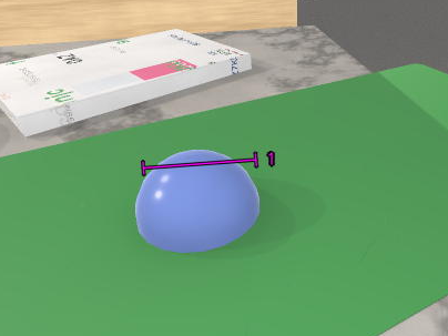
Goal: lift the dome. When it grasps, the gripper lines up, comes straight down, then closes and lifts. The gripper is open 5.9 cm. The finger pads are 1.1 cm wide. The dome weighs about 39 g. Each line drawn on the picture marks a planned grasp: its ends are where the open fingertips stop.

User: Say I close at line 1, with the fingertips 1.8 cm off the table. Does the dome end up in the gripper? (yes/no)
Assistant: no
